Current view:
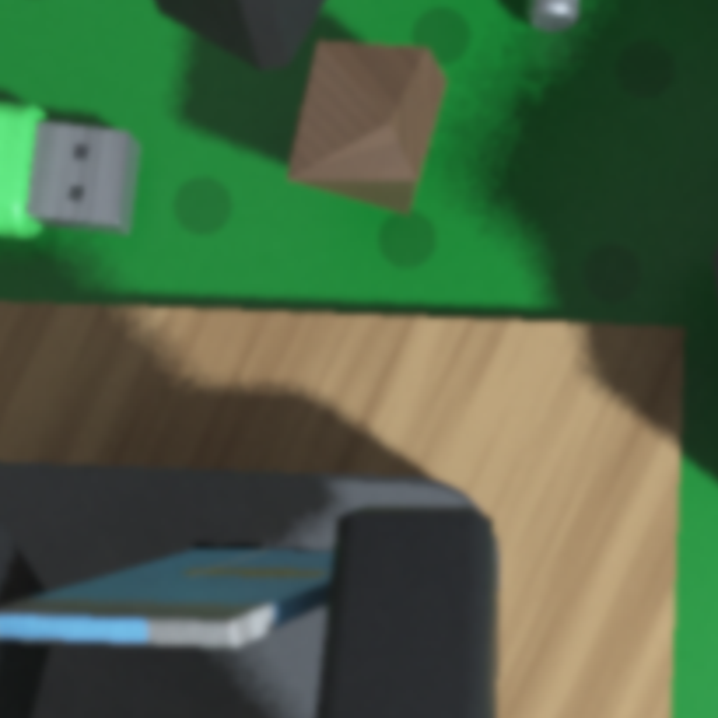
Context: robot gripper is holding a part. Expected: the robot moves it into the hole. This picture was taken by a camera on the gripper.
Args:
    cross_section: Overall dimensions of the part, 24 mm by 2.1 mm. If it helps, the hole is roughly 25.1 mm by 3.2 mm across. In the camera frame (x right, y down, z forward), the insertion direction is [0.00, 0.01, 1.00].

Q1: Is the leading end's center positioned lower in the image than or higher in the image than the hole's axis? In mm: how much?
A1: 0 mm

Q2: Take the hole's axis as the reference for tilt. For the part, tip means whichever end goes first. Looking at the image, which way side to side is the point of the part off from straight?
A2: Right

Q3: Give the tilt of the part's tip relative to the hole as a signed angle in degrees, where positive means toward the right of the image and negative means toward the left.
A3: +17°

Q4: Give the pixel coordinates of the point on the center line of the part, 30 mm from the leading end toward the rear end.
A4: (119, 624)

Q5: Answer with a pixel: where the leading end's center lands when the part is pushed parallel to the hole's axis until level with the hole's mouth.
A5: (305, 561)

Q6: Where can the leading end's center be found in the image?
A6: (295, 560)

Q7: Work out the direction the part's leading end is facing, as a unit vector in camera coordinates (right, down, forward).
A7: [0.29, -0.19, 0.94]

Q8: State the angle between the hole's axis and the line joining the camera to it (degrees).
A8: 11°

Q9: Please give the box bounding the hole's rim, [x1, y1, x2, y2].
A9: [192, 543, 419, 580]

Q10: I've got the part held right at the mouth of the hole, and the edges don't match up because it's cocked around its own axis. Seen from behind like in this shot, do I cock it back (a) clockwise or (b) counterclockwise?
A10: a

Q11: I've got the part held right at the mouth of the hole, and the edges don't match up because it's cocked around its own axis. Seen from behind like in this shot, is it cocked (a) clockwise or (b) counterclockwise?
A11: b

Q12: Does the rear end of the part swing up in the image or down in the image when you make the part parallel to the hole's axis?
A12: up

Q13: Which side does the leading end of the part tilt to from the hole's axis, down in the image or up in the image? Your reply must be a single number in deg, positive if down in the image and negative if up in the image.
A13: -12

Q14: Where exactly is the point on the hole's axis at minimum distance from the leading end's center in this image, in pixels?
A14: (296, 560)

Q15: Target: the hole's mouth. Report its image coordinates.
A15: (306, 561)
